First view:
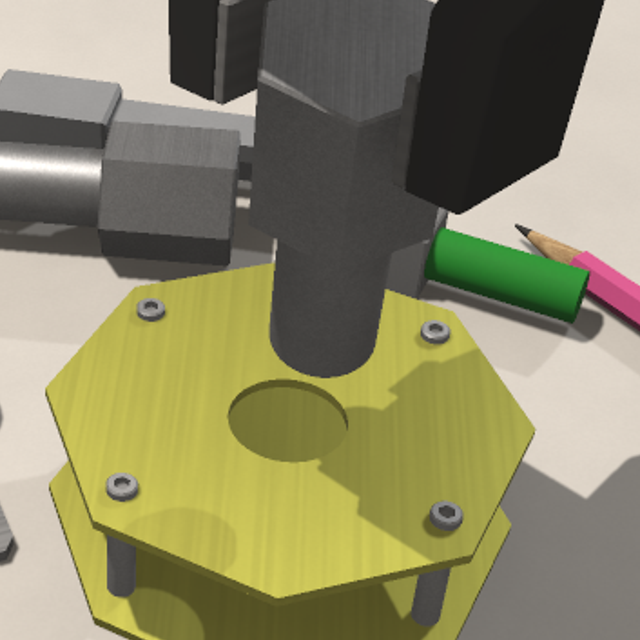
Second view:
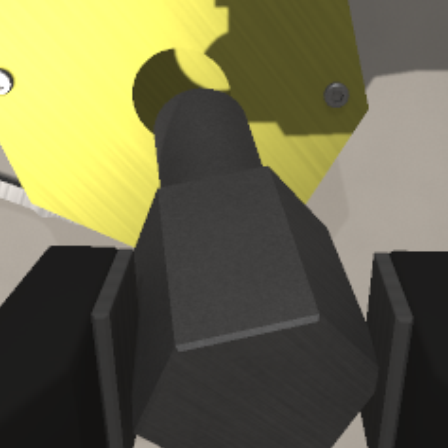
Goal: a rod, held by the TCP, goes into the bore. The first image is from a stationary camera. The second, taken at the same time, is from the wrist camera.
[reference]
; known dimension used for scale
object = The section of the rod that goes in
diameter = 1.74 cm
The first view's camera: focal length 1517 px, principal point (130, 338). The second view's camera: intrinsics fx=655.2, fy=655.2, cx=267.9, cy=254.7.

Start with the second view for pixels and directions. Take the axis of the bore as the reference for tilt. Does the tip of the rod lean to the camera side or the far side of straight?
It leans to the camera side, by 8°.
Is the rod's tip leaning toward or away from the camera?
It's leaning toward the camera.
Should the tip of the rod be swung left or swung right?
It should be swung right.
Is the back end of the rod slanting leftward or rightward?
It slants rightward.
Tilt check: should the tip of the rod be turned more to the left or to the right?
right
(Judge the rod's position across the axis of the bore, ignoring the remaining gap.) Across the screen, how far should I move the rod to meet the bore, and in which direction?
4.2 mm to the left
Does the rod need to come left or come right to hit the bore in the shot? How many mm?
Left, 4.2 mm
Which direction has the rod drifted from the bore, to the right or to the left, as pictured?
It has drifted to the right.
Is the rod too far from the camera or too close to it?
Too close to the camera, by 1.6 mm.
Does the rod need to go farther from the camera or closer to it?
Farther from the camera, by 1.6 mm.
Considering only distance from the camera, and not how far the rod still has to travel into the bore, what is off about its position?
It is too close to the camera
